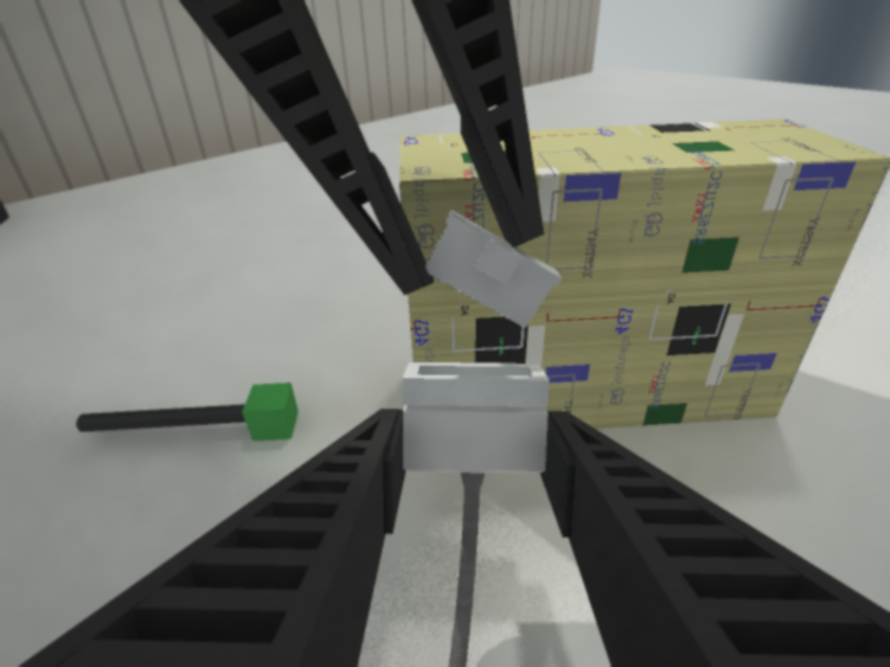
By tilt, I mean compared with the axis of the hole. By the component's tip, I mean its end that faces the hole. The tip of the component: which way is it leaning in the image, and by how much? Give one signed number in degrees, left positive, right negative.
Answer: 29°
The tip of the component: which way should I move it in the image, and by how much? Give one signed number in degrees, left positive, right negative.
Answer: -29°
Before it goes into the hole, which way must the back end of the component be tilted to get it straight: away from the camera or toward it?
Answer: The back end must be tilted 8° away from the camera.
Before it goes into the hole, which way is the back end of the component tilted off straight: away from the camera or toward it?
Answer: The back end is tilted 8° toward the camera.
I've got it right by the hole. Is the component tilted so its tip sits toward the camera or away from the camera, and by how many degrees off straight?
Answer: Tip away from the camera, 8°
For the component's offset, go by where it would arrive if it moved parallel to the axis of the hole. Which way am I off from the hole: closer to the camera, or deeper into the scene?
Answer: Closer to the camera.
